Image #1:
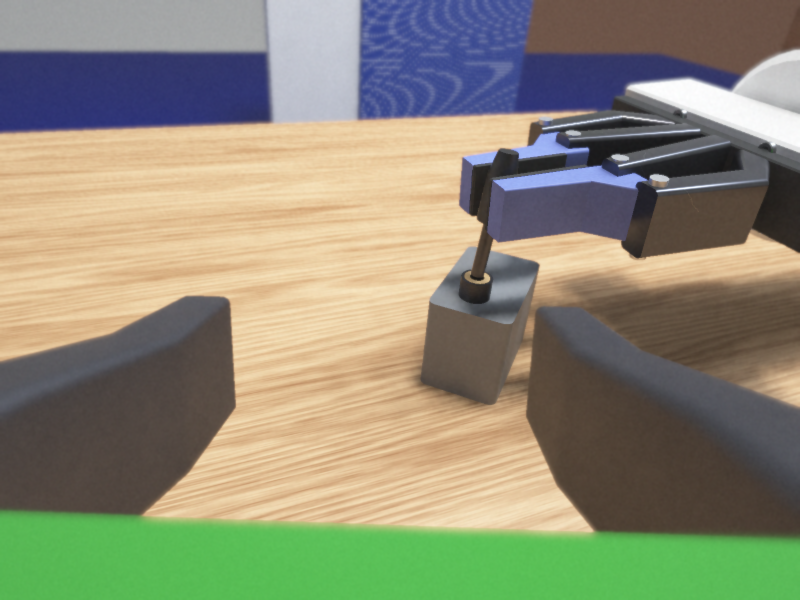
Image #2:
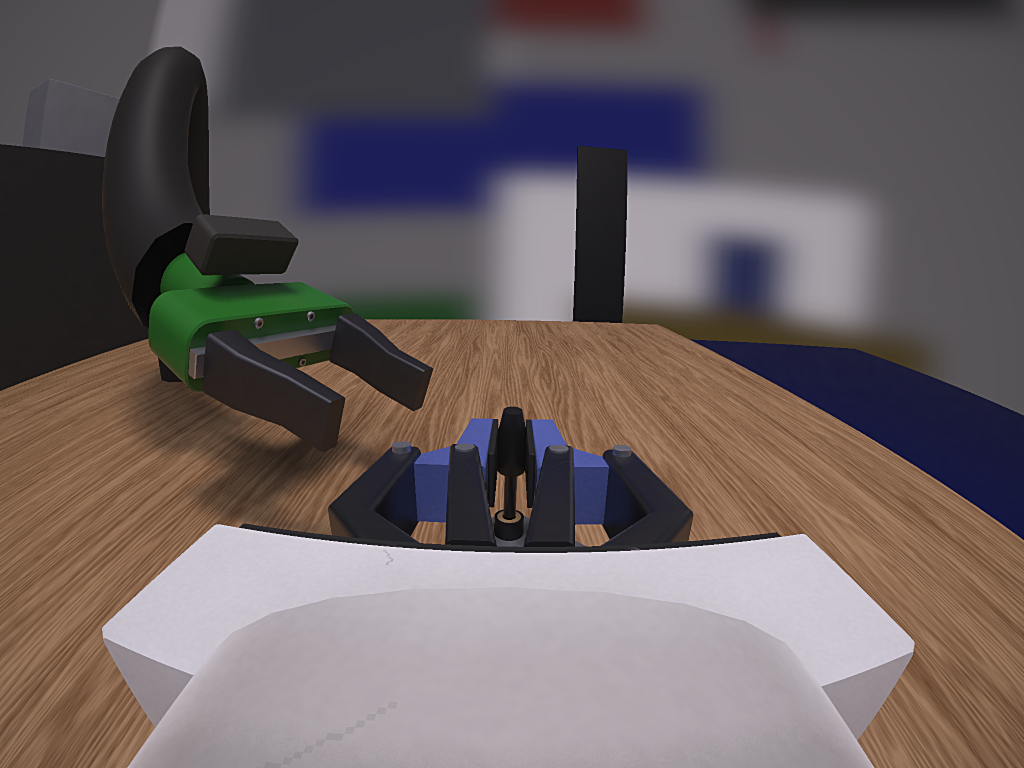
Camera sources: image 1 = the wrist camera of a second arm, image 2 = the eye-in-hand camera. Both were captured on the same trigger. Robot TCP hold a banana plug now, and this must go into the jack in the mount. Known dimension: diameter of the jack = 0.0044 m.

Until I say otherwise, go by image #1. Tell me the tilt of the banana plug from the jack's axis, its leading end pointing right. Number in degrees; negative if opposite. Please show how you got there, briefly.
Leading end at (476, 276)
30 mm back along its center line: (501, 180)
If it were straight, that would be at (492, 180)
The difference has a component of 8.8 px right
At about 3.7 px/mm, that's 8.8 / 3.7 = 2.4 mm
Its back end leans asin(2.4 / 30) = 5° that way, so its leading end points left
=> -5
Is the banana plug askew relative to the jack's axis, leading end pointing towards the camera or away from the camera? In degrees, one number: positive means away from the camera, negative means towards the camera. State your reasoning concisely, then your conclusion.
If it were straight, the banana plug would be seen about 61° from end-on
It's seen about 64° from end-on
Its back end leans 64 - 61 = 3° away from the camera, so its leading end points towards the camera
=> -3
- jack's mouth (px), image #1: (477, 277)
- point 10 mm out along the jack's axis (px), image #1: (482, 247)
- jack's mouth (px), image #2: (509, 516)
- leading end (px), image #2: (509, 515)
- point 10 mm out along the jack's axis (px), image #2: (509, 490)
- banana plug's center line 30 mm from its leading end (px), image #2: (512, 435)
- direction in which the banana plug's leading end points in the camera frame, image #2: [-0.02, 0.93, 0.35]
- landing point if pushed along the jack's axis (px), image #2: (509, 516)
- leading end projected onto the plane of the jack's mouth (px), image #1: (476, 277)
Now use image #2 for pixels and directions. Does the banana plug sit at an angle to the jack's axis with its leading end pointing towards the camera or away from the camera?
away
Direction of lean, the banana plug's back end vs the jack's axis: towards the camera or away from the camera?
towards
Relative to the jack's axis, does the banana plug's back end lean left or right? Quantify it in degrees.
0°
